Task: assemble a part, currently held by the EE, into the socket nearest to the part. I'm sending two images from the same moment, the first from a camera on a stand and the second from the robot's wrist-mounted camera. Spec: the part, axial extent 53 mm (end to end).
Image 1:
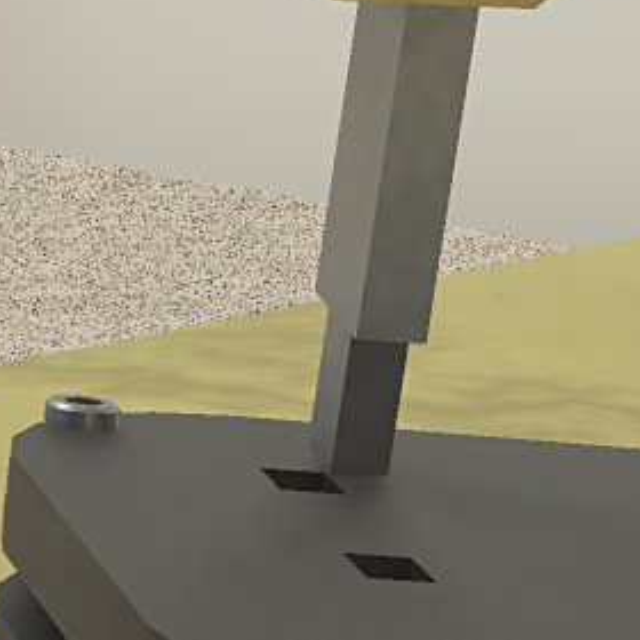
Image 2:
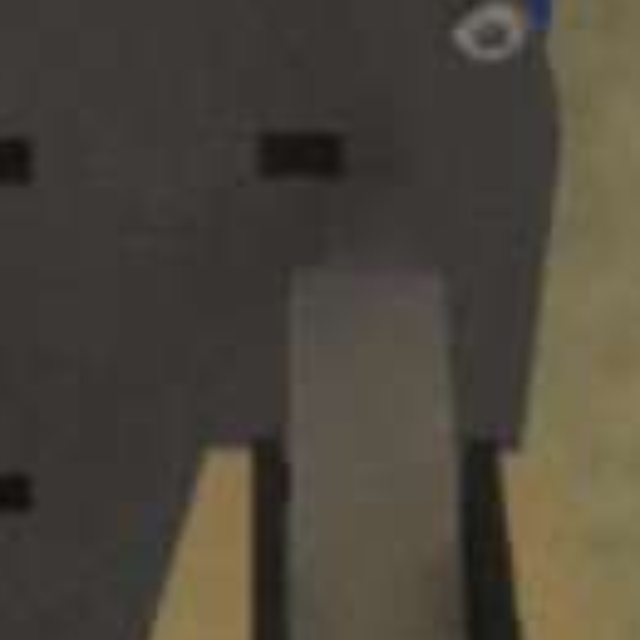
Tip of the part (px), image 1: (347, 461)
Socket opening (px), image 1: (302, 481)
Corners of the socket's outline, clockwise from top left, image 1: (258, 467), (323, 472), (346, 494), (280, 489)
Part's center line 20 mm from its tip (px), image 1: (401, 114)
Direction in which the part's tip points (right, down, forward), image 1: [-0.18, 0.95, 0.27]
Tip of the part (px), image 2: (363, 200)
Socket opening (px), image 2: (300, 155)
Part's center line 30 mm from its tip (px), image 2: (374, 582)
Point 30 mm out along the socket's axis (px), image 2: (356, 537)
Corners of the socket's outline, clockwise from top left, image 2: (259, 133), (344, 131), (341, 176), (256, 178)
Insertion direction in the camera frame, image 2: [-0.06, -0.53, 0.85]
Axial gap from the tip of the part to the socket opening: 0.4 mm
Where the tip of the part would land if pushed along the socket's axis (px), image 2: (363, 196)
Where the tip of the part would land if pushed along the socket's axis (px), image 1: (346, 468)
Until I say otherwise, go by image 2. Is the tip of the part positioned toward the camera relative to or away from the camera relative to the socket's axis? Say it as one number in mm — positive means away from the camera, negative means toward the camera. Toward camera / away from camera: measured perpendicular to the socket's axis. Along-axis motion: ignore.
4.1
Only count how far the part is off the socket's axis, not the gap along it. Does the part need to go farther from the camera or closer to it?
Closer to the camera, by 4.1 mm.
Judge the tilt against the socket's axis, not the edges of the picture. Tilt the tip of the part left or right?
Left
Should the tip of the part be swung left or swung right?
It should be swung left.
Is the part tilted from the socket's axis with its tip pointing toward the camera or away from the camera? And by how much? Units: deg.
Away, 1°
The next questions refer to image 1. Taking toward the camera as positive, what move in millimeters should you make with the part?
4.9 mm
